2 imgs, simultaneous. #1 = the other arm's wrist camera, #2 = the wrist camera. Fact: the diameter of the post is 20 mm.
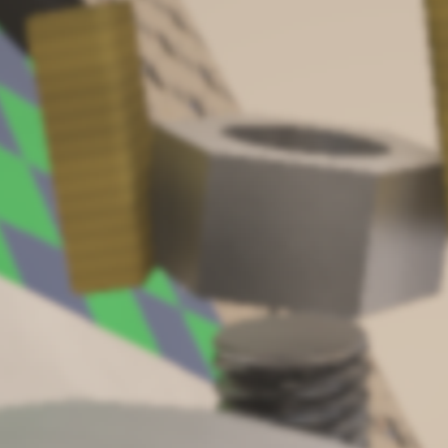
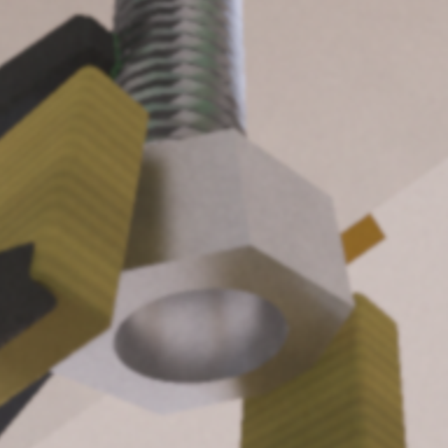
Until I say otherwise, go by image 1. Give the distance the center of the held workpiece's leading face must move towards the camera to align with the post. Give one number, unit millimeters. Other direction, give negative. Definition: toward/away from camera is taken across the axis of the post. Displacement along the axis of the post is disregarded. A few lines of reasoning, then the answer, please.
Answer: Image 1: leading end at x=290, y=275, post at x=289, y=332
Image 2: leading end at x=188, y=226, post at x=174, y=201
Let g be the gap along the axis, d the offset away from image 1's camera, and s the offset to the right in image 1
s ≈ 0.2 mm
In image 1 it looks 6.9 mm out along the axis: 0.96 g + 0.27 d = 6.9
In image 2 it looks 3.1 mm out along the axis: 0.7 g - 0.56 d + 0.45 s = 3.1
Solving: g = 6.4 mm, d = 2.7 mm
=> 2.7
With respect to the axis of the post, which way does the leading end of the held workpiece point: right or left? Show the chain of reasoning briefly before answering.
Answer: Leading end at x=290, y=275
10 mm back along its center line: x=299, y=196
If it were straight, that would be at x=287, y=195
The difference has a component of 11.5 px right
At about 8.32 px/mm, that's 11.5 / 8.32 = 1.4 mm
Its rear end leans asin(1.4 / 10) = 8° that way, so its leading end points left
=> left
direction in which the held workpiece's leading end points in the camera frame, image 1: [-0.14, 0.90, 0.41]
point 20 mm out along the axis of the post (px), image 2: x=172, y=318
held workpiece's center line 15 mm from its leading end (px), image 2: x=200, y=325
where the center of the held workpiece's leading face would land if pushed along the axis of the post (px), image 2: x=189, y=190
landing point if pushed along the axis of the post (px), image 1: x=291, y=326
